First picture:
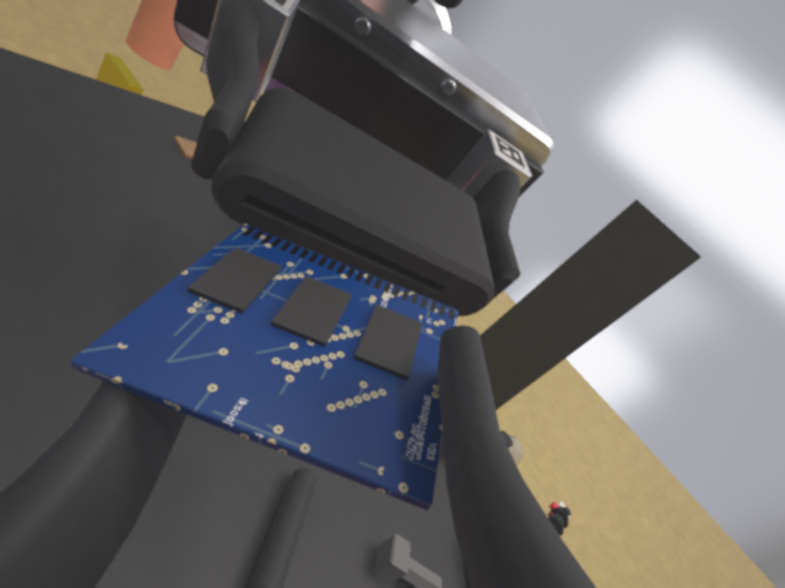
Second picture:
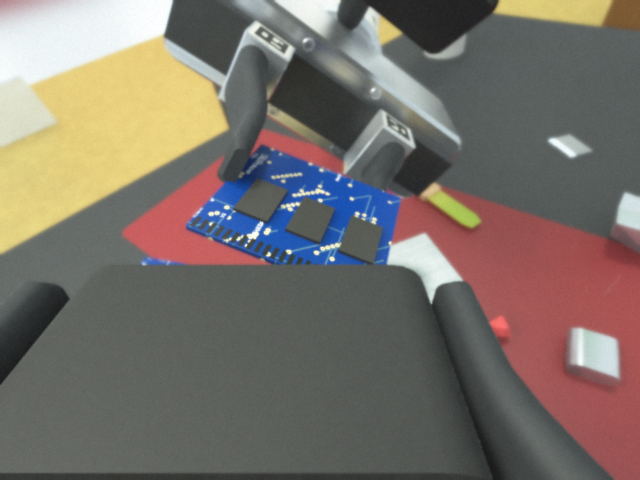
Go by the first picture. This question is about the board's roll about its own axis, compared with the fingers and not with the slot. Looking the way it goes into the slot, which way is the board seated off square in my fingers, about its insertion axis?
Clockwise

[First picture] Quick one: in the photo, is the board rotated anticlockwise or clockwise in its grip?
It's rotated clockwise in its grip.

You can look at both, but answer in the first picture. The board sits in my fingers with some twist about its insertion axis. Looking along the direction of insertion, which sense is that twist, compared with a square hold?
Clockwise

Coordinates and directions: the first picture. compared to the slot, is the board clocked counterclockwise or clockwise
counterclockwise

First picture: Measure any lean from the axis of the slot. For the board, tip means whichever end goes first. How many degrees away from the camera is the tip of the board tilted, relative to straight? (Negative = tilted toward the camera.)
11.9°

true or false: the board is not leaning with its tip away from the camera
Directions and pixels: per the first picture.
false

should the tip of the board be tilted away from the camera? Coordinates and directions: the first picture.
no

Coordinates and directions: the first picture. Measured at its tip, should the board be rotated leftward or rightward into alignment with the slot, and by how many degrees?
Leftward, 13.4°

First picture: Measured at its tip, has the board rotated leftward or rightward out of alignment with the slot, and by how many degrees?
Rightward, 13.4°
